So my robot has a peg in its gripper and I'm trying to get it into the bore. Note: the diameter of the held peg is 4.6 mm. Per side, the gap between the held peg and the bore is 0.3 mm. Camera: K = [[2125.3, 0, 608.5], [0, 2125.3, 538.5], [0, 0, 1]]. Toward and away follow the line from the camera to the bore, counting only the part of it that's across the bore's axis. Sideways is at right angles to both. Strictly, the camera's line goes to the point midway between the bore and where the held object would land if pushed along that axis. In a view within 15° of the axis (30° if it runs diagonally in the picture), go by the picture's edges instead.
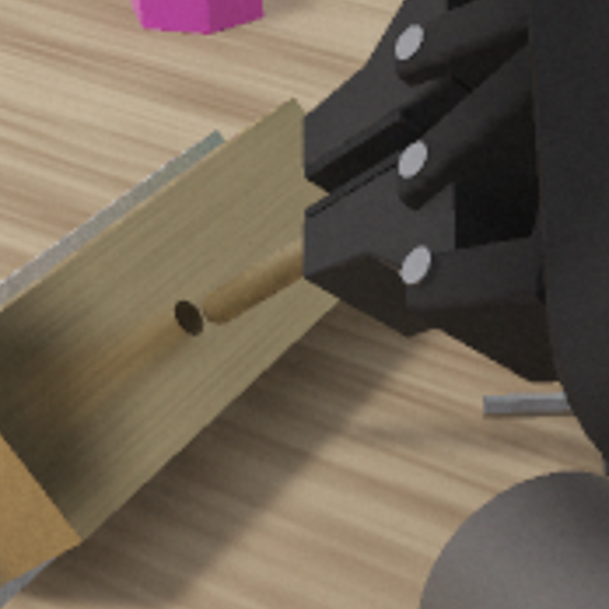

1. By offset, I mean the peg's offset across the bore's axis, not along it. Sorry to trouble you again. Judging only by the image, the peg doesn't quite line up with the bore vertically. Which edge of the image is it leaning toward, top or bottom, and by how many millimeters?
Bottom, 0.9 mm
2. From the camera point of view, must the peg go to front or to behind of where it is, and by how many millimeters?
To front, 2.2 mm
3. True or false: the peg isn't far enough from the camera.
False
